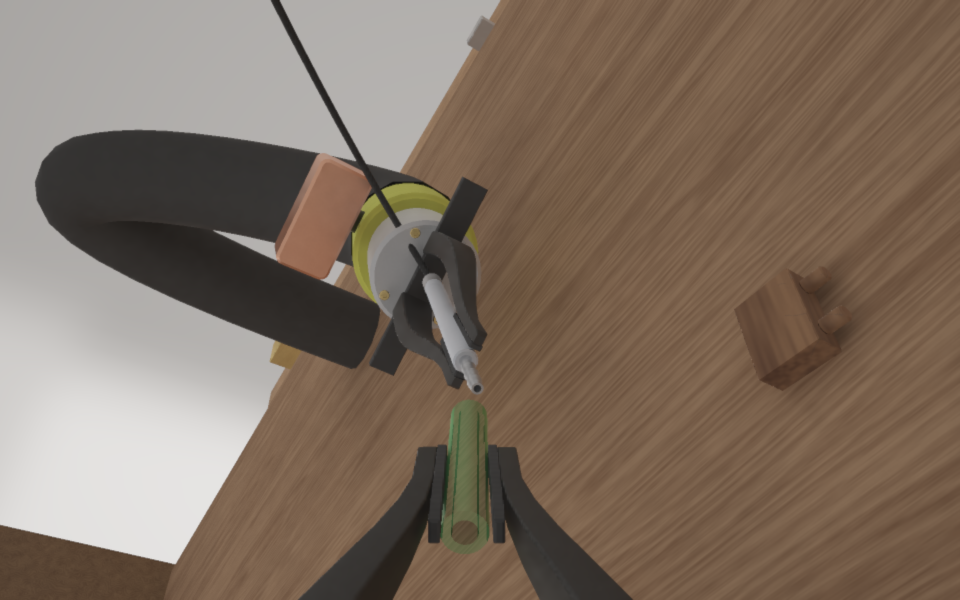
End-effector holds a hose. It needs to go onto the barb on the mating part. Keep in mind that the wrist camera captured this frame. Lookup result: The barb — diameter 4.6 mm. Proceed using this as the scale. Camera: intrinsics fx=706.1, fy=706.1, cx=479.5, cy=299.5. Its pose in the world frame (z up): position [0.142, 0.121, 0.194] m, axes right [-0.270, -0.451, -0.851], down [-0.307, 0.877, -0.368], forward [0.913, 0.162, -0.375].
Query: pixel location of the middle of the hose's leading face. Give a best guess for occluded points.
(469, 415)

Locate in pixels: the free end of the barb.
(477, 388)

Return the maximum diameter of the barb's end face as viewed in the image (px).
12

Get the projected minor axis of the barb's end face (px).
11

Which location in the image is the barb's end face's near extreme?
(475, 383)

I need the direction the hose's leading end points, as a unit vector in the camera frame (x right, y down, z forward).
[0.00, -0.27, 0.96]

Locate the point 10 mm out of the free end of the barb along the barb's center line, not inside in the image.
(483, 402)

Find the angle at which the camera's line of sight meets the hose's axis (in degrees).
25

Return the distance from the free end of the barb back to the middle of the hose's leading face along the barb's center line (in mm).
29.2

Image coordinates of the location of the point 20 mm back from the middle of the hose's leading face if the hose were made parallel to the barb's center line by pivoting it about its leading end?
(483, 454)

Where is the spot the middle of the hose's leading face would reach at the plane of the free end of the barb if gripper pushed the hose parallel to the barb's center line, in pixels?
(453, 373)

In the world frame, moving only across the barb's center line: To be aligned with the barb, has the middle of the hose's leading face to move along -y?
No

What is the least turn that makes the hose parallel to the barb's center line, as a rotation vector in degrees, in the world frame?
[1, -8, 5]

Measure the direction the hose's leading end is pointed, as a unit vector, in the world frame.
[0.96, -0.08, -0.26]

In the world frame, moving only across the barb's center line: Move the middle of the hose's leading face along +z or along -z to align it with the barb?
-z

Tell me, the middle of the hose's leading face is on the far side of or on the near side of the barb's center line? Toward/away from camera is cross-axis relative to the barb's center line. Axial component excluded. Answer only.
Near side

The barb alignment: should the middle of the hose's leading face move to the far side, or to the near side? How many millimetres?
7.3 mm to the far side

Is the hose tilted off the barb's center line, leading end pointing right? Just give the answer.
Yes

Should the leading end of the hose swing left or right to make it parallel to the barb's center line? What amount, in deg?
9° left

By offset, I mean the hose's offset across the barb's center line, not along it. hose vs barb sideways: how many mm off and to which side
4.7 mm, left

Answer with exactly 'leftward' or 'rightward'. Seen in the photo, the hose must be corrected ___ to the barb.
rightward
